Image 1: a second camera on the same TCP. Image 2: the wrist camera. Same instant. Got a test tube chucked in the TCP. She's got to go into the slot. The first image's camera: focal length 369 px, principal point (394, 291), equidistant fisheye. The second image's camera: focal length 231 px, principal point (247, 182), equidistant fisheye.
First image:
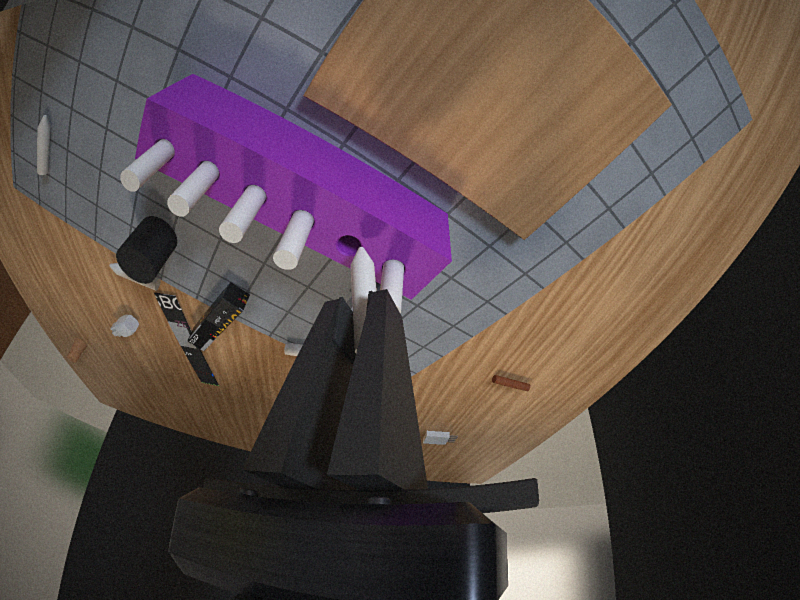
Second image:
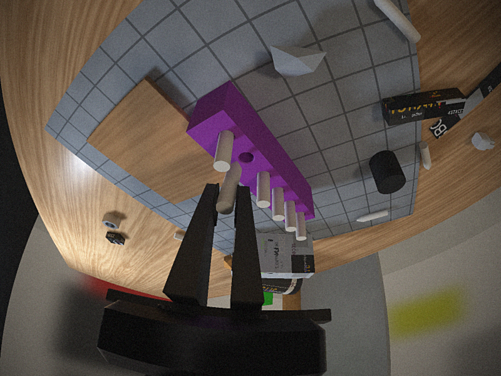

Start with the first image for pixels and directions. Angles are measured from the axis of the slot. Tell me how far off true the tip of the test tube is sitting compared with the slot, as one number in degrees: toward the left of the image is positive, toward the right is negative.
12°
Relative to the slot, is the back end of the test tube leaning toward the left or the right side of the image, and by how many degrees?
Toward the right side, 12 degrees
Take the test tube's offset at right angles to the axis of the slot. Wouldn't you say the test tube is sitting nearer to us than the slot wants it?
Yes
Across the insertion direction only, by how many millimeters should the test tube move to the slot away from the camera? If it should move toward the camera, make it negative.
+3.6 mm
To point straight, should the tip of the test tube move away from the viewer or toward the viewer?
away
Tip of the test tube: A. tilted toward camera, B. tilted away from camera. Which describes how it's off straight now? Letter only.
A
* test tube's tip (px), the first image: (361, 248)
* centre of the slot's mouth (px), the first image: (349, 245)
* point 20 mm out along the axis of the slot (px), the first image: (340, 279)
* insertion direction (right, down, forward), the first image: [0.06, -0.71, 0.70]
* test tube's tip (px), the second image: (236, 162)
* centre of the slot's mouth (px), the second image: (246, 158)
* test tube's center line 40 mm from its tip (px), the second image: (225, 203)
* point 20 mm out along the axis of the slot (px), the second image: (244, 182)
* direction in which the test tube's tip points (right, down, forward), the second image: [0.11, -0.59, 0.80]
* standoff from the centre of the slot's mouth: 4.4 mm
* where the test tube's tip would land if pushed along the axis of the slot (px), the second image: (237, 157)
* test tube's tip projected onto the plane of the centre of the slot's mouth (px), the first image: (362, 242)
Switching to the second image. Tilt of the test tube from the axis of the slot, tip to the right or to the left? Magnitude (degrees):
right, 5 deg
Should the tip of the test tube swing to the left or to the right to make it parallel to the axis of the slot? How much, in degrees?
left, 5 deg
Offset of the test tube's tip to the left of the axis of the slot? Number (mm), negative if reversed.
6.2
